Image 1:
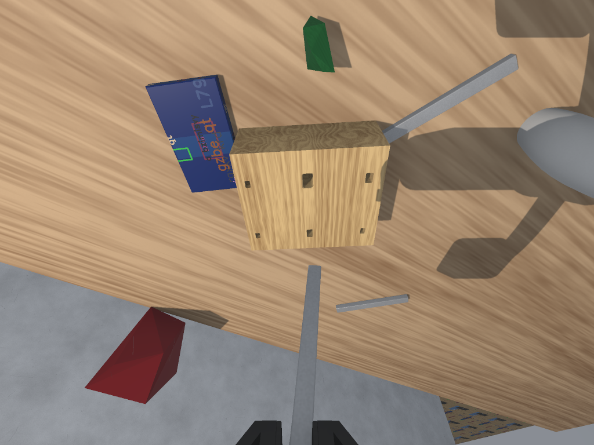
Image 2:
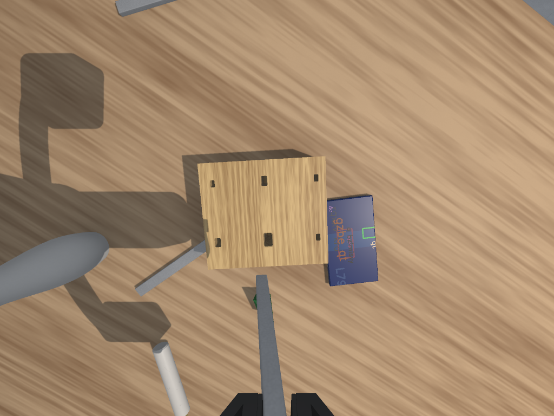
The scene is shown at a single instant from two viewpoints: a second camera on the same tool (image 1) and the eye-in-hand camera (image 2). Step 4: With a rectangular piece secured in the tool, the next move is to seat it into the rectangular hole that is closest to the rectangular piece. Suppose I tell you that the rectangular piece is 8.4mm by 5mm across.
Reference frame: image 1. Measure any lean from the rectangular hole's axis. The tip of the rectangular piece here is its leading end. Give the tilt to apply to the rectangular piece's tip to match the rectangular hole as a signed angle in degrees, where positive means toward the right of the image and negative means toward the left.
-6°
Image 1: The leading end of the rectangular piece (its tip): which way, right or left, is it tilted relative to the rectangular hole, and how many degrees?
Right, 6°
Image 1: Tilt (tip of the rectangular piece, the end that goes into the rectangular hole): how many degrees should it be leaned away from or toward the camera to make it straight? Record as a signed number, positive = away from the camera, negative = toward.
-7°
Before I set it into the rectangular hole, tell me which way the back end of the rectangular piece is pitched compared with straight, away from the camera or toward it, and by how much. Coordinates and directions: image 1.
Toward the camera by 7°
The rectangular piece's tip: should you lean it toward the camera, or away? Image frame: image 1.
toward
